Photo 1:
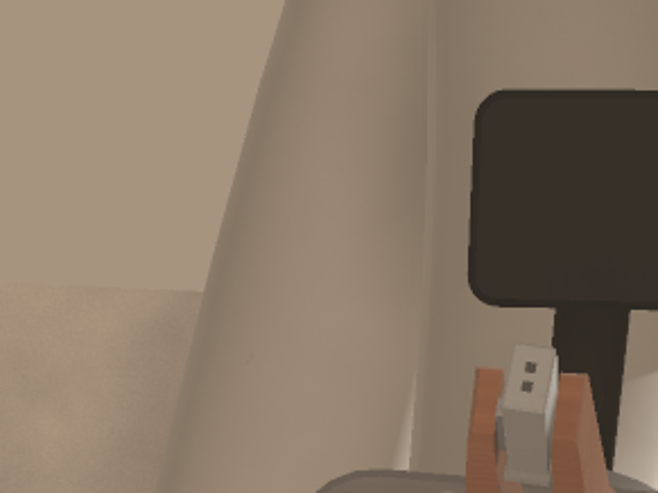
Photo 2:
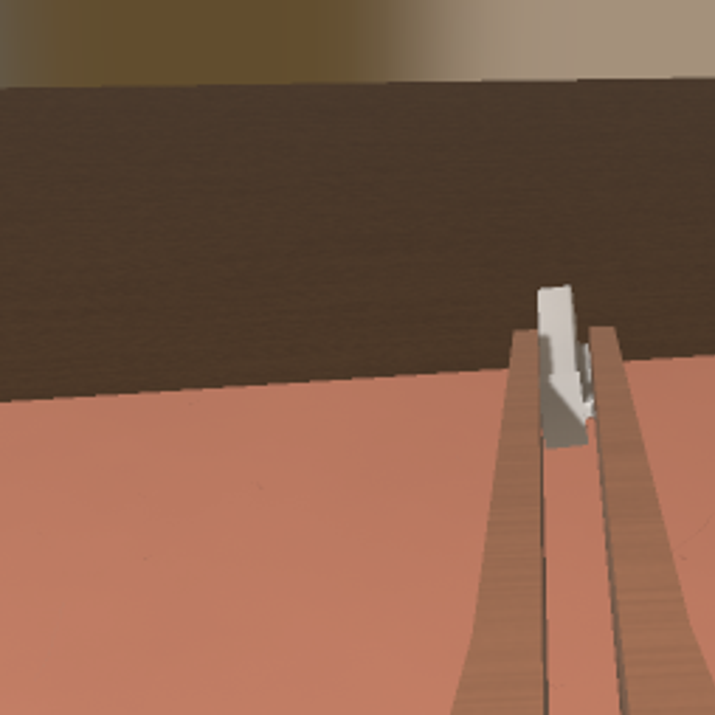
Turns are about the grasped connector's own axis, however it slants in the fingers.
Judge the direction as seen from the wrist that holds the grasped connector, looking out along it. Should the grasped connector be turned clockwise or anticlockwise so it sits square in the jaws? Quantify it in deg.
Clockwise, 4°
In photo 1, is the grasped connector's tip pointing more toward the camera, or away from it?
Toward
